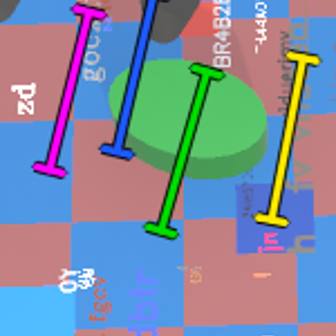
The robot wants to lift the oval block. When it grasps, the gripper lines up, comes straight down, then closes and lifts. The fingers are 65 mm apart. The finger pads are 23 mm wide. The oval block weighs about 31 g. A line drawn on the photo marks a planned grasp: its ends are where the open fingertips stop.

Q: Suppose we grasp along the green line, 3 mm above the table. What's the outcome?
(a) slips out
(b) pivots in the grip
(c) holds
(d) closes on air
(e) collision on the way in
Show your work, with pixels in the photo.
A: Open fingertips: [161, 230] and [207, 71]
Way in: clear.
The fingers overlap it by 17 mm from their tips.
Width at the pads: 36 mm
Once gripped, the pads press on it head-on.
Weight: about 31 g
Center of mass: [188, 119], 0 mm horizontally from the middle of where it's gripped
The pads can hold that.
Answer: c
